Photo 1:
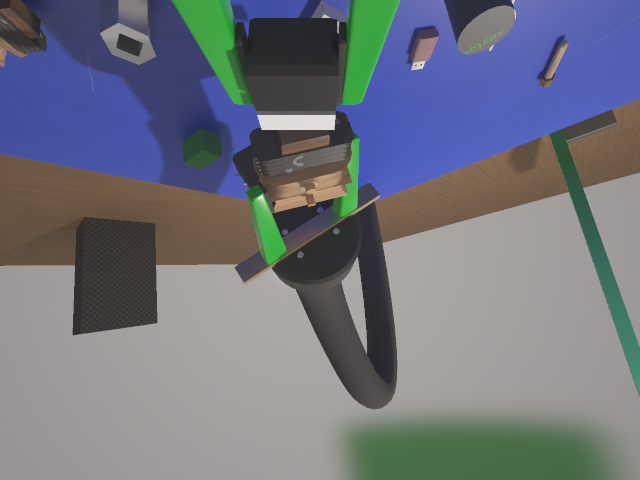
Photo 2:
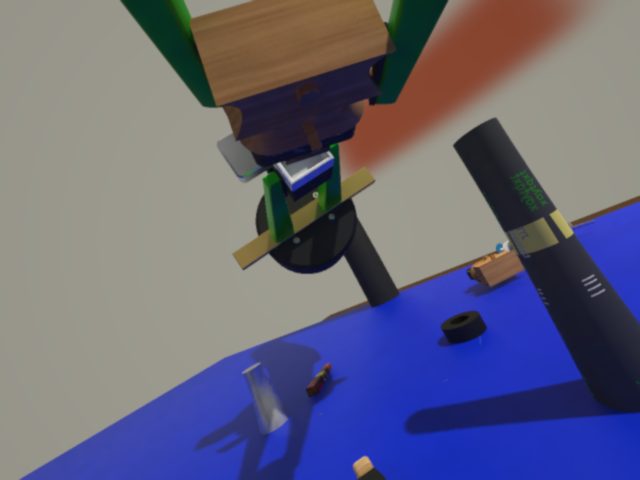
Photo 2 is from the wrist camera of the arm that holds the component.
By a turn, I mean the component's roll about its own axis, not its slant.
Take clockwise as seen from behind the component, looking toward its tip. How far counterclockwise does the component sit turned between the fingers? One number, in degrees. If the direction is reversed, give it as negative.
19

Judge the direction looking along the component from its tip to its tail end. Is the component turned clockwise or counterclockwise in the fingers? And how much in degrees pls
Clockwise, 19°

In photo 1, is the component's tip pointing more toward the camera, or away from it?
Toward

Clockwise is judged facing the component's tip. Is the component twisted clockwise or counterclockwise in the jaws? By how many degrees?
Clockwise, 19°

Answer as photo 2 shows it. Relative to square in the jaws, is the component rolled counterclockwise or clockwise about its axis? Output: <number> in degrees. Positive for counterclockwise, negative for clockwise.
19
